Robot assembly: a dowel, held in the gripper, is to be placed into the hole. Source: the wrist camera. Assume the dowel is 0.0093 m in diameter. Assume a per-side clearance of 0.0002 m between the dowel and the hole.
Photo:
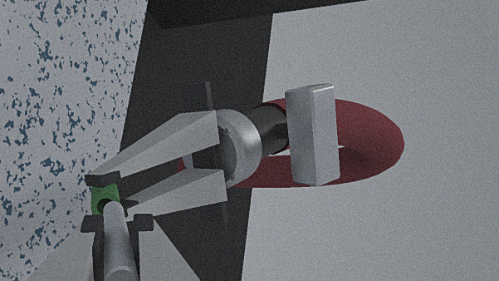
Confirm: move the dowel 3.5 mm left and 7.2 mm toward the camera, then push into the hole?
Not yet. That move goes the wrong way. Swing the dowel's back end 3° away from the camera, pivoting on its tip. Shift the dowel 3.5 mm left and 7.2 mm away from the camera. Then guide it straight in.

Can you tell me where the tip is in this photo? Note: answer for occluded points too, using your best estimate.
[113, 210]

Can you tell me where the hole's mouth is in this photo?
[105, 206]

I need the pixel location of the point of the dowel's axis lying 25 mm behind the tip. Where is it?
[115, 226]

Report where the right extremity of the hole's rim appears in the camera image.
[114, 205]

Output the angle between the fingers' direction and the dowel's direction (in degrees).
9

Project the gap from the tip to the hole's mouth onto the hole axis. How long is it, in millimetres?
32.0 mm

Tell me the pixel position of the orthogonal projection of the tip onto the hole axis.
[107, 226]

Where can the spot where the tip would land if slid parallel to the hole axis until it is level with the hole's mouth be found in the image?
[110, 193]

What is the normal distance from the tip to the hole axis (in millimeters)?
8.0
